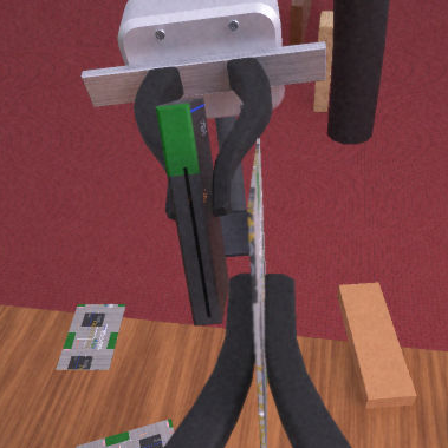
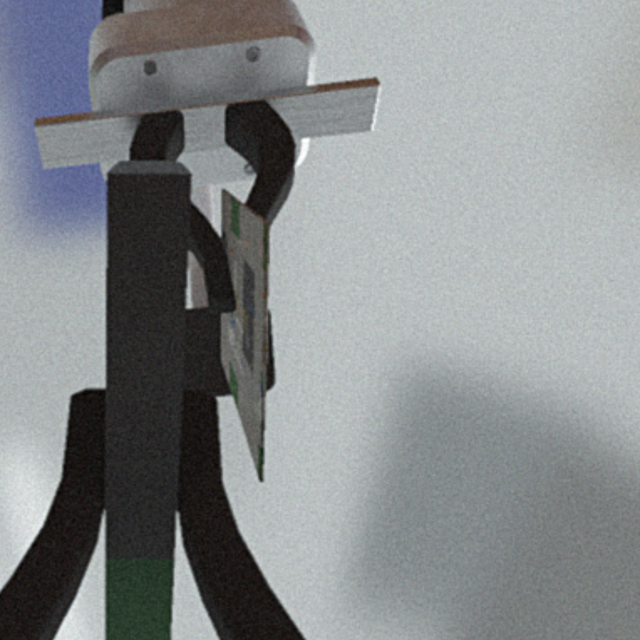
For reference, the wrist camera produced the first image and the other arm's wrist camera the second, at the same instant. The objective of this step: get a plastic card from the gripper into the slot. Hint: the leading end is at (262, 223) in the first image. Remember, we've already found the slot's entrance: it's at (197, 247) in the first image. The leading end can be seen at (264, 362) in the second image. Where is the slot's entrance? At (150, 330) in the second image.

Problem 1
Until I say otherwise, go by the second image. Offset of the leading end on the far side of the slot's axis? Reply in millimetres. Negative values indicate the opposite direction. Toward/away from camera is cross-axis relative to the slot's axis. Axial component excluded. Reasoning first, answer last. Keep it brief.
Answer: Leading end at (264, 362), slot at (150, 330)
Gap along the axis ≈ 4.6 mm
Pushed straight in, it lands at (268, 369)
Its miss has a component of 69.1 px to the far side
Scale that way ≈ 4.96 px/mm
Offset = 69.1 / 4.96 = 13.9 mm
So: 13.9
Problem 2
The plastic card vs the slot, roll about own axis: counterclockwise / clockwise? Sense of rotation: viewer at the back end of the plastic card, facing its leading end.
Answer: Clockwise
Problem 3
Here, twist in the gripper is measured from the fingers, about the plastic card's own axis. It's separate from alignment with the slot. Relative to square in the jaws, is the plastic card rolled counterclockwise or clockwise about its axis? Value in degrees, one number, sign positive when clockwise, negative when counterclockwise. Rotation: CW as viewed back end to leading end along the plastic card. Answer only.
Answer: -3
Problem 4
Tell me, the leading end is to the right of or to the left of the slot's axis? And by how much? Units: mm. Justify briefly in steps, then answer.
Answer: Leading end at (264, 362), slot at (150, 330)
Gap along the axis ≈ 4.6 mm
Pushed straight in, it lands at (268, 369)
Its miss has a component of 103.1 px right
Scale that way ≈ 5.26 px/mm
Offset = 103.1 / 5.26 = 19.6 mm
So: Right, 19.6 mm
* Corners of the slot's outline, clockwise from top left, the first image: (183, 170), (187, 170), (210, 314), (207, 315)
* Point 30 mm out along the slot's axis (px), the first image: (184, 281)
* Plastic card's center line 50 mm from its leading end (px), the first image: (260, 284)
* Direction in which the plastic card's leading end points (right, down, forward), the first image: [0.02, -0.39, 0.92]
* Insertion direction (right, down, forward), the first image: [0.02, -0.39, 0.92]
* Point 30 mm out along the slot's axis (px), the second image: (150, 295)
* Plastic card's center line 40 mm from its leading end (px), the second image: (240, 312)
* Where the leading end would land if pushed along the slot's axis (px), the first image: (262, 219)
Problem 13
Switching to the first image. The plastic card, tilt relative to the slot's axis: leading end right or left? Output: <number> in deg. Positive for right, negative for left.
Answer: 0
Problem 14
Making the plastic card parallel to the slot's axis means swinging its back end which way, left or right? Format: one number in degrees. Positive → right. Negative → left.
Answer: 0
